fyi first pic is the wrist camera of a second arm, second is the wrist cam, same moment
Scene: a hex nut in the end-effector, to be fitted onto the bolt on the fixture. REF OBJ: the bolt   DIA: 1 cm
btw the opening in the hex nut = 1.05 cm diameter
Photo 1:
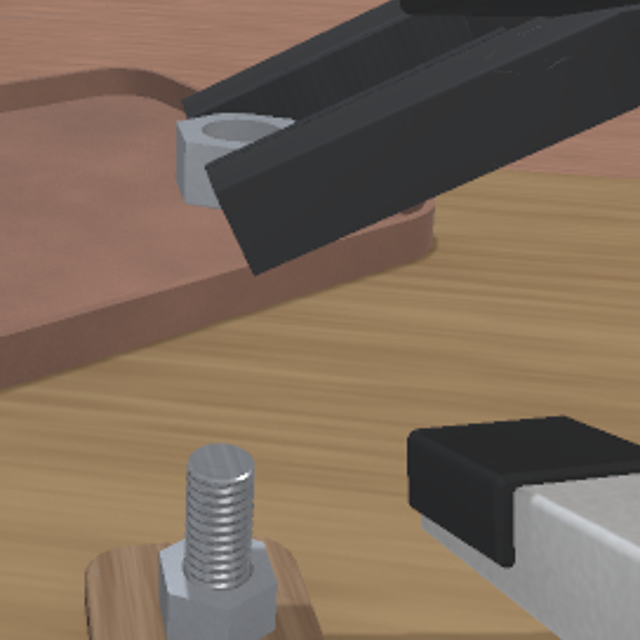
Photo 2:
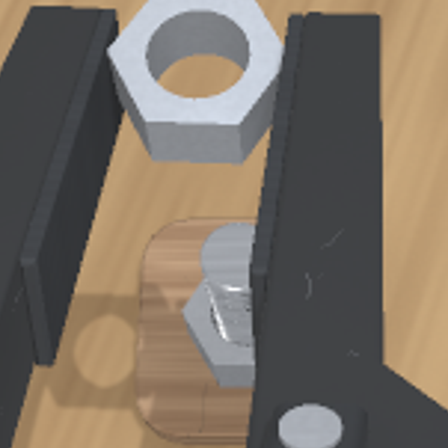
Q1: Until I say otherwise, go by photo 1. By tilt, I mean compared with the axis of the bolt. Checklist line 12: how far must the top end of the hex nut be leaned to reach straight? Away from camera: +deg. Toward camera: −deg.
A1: -2.3°
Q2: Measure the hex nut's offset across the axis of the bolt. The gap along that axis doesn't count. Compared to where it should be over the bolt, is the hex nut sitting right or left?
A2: right
